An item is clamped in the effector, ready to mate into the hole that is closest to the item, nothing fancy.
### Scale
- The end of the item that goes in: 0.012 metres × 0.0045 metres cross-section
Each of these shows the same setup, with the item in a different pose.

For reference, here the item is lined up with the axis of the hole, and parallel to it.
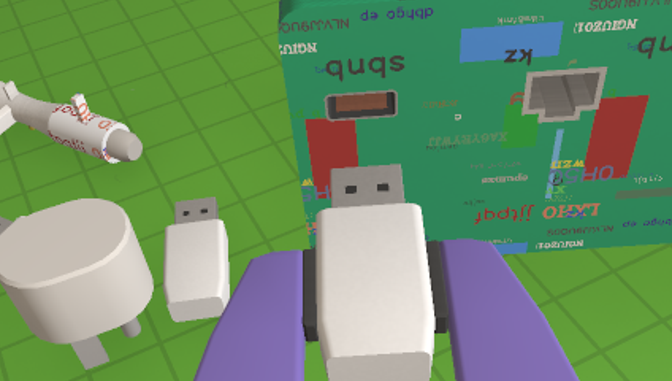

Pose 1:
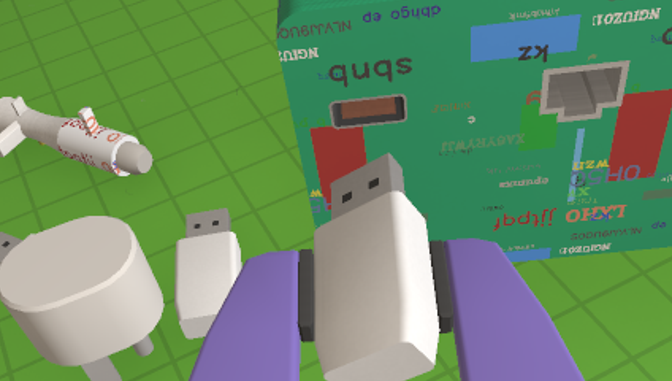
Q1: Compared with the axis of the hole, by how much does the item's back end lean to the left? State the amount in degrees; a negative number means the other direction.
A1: 0
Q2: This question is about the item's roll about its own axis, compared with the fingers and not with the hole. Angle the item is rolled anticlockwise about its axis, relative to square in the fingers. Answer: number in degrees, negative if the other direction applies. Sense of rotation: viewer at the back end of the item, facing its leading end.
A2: +30
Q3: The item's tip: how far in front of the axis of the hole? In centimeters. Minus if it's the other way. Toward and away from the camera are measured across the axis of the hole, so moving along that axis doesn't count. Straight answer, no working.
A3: -0.4
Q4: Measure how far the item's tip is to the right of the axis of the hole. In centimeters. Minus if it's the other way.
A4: -0.1
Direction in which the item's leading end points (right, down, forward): [-0.03, -0.78, 0.63]

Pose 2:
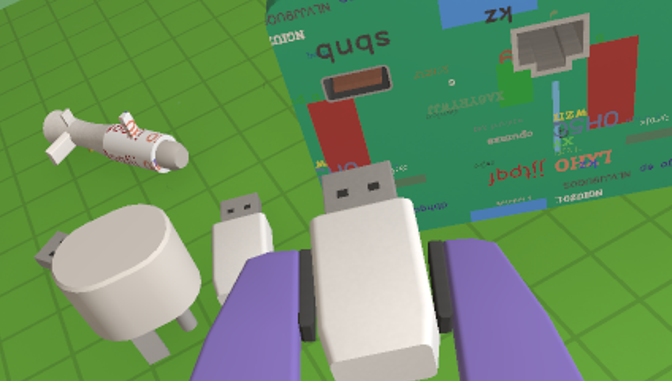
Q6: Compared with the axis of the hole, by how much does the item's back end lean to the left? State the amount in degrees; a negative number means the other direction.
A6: -3
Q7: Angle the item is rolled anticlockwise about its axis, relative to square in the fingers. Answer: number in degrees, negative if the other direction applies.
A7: +9
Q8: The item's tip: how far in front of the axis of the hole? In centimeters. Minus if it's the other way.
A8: +0.2
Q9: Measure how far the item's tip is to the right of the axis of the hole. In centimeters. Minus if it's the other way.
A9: -0.1
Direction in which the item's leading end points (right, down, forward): [-0.09, -0.77, 0.64]

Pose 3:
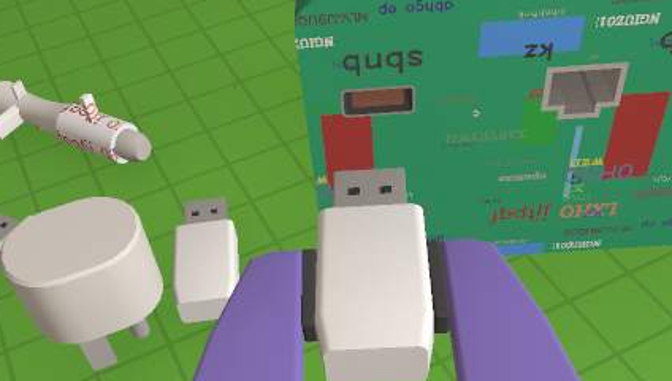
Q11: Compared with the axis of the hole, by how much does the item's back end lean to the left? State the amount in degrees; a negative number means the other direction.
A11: +1
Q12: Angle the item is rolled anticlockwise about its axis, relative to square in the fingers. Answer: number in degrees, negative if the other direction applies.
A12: 0
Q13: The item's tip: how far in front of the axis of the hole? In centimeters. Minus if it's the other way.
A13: -0.3
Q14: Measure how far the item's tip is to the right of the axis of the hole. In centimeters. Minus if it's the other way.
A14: -0.3
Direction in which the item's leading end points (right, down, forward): [-0.01, -0.75, 0.67]

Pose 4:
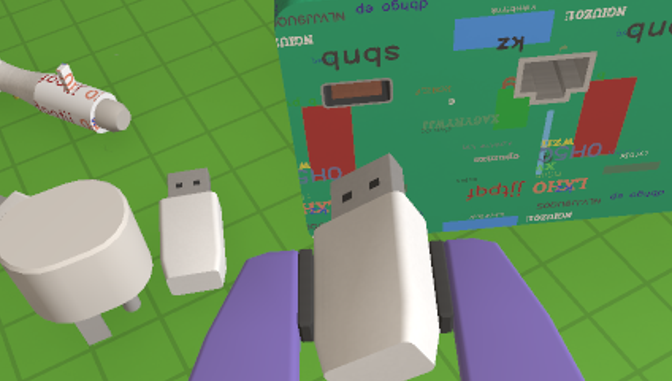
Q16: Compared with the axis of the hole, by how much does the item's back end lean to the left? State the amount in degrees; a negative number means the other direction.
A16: +2
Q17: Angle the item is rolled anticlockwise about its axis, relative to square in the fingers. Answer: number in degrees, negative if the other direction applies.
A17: +29
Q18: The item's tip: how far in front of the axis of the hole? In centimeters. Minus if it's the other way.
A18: +0.2
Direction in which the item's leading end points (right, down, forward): [-0.03, -0.78, 0.63]

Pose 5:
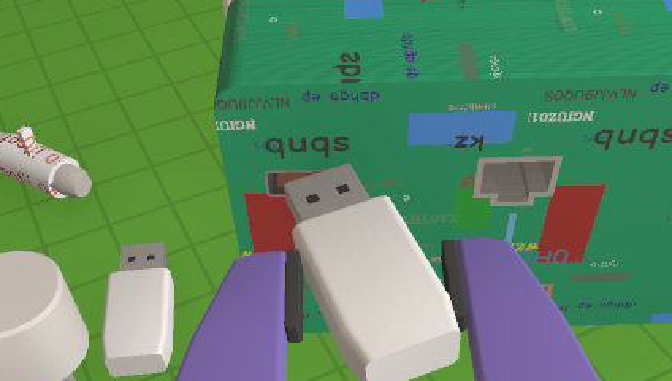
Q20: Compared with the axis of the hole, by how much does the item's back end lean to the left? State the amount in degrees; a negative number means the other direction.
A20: -20
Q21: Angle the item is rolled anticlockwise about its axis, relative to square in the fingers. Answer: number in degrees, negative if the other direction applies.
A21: 0
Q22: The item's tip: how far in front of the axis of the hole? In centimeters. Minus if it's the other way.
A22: +0.3
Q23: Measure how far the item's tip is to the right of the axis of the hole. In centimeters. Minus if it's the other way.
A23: +0.2
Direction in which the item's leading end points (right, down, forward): [-0.36, -0.72, 0.60]

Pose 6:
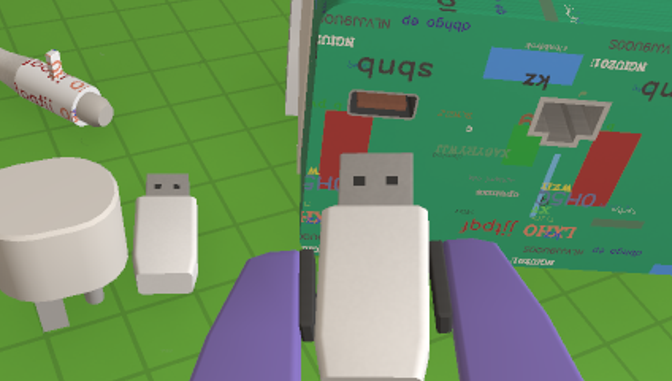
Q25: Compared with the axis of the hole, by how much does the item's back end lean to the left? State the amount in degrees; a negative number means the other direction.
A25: +5
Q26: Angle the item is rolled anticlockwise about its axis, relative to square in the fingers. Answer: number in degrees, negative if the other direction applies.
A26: 0
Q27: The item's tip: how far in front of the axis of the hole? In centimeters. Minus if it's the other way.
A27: +0.7
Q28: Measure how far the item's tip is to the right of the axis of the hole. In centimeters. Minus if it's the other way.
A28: -0.2
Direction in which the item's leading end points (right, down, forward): [0.03, -0.89, 0.45]

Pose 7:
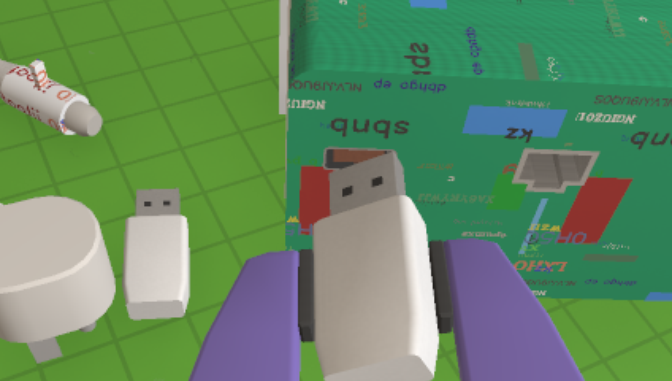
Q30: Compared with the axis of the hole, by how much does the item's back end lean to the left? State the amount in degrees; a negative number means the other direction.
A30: -1
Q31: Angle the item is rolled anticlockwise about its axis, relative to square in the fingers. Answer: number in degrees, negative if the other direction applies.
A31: +20
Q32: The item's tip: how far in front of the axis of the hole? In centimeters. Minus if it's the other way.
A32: +0.9
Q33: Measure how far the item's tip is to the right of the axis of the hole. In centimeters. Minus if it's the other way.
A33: +0.1
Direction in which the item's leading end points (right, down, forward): [-0.04, -0.82, 0.57]
